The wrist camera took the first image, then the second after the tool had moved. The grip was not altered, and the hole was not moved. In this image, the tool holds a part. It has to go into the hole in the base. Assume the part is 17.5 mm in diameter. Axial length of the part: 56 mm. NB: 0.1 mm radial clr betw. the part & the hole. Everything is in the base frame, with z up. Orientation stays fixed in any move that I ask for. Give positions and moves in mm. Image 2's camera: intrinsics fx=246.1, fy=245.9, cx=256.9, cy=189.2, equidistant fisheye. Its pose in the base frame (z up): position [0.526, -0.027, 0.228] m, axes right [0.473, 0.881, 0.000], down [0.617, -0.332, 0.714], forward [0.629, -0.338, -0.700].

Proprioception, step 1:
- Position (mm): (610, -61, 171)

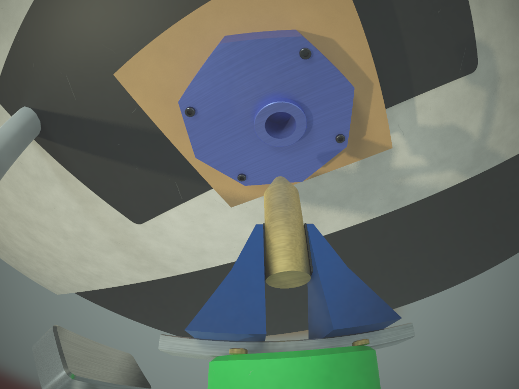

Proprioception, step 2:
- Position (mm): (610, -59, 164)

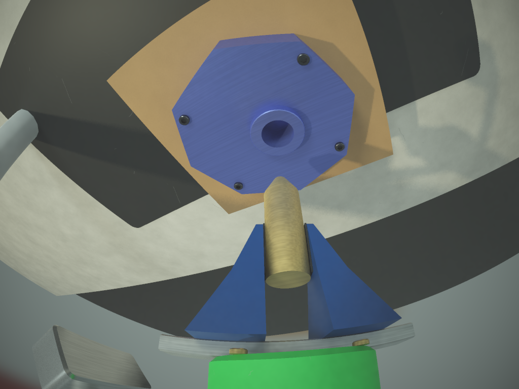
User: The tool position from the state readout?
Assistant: (610, -59, 164)
